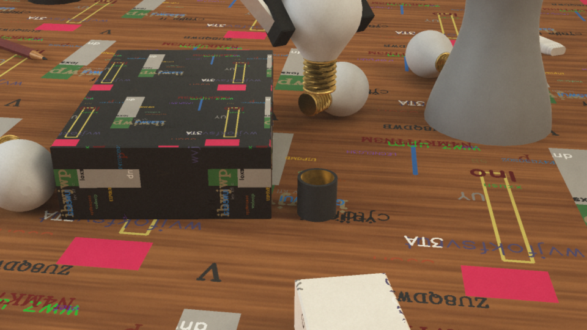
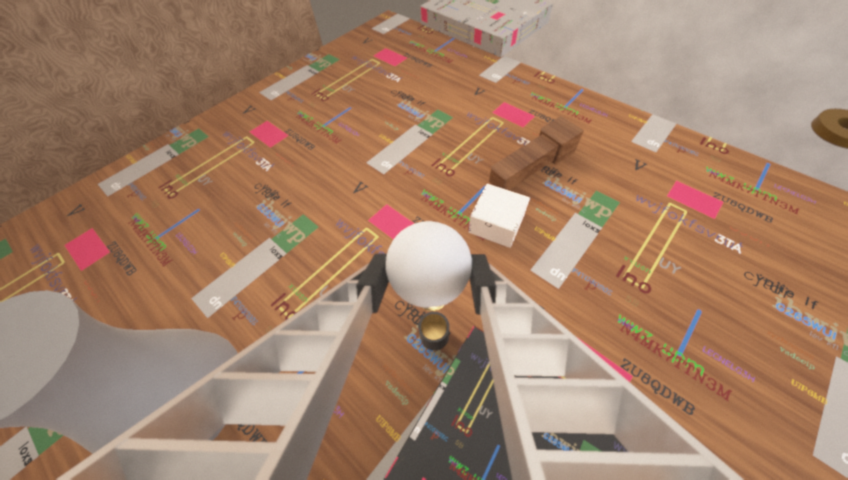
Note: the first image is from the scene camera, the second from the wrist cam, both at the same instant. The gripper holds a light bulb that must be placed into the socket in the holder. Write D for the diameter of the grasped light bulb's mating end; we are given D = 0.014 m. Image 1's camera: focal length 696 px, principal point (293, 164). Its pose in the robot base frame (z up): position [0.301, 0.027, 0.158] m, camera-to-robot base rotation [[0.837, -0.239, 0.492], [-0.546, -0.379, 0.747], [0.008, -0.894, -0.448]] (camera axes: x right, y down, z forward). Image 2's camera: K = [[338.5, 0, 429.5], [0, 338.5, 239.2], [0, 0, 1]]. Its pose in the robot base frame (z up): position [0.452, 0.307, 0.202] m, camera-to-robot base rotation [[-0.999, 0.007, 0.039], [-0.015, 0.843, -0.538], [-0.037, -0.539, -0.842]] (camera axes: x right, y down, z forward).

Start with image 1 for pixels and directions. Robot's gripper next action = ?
It's lined up and straight, so slide it straight in.

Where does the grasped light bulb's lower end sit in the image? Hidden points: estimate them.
(319, 89)

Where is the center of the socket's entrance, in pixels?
(317, 177)

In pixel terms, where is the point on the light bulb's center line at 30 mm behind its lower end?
(320, 16)

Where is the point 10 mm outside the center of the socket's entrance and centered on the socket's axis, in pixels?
(318, 156)

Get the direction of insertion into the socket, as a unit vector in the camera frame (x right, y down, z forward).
[-0.01, 0.89, 0.45]

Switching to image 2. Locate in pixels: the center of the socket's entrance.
(433, 326)

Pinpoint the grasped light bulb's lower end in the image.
(431, 297)

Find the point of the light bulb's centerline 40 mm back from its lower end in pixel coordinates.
(427, 254)

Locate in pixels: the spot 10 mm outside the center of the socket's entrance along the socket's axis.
(433, 320)

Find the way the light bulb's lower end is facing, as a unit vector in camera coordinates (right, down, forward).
[0.04, 0.53, 0.85]

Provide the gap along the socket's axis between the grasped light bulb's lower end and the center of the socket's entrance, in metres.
0.0407 m

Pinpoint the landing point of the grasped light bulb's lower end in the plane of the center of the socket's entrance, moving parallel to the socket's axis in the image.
(434, 326)

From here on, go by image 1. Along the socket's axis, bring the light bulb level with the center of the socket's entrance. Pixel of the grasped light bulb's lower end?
(317, 177)
